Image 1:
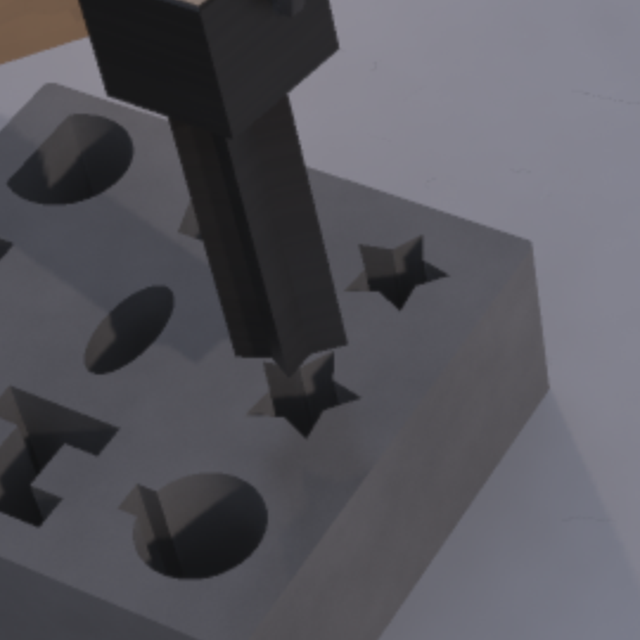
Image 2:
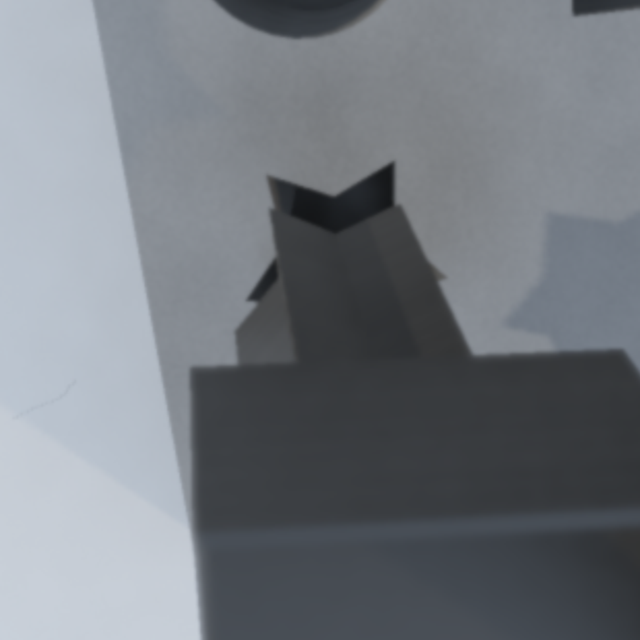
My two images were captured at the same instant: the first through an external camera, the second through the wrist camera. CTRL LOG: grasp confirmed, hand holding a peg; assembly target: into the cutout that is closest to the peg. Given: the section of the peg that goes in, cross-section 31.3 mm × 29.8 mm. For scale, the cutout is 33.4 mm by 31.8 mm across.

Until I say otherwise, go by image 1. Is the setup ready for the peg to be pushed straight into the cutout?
Not yet. Tilt the peg's tail end 7° towards the camera, pivoting on its tip. Twist it 6° counterclockwise, as seen from its tail end. Move the peg 1.0 mm left. Then slide it straight in.
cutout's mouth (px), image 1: [301, 392]
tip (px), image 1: [292, 338]
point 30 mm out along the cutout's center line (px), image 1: [284, 321]
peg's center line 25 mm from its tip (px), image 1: [274, 269]
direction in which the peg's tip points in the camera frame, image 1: [0.11, 0.73, 0.67]
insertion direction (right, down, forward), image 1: [0.06, 0.66, 0.75]
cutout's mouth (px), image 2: [342, 256]
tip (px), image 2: [337, 294]
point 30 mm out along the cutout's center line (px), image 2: [339, 300]
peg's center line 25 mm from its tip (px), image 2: [352, 348]
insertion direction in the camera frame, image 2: [-0.05, -0.43, 0.90]
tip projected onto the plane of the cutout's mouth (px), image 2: [339, 262]
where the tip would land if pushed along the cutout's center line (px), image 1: [305, 391]
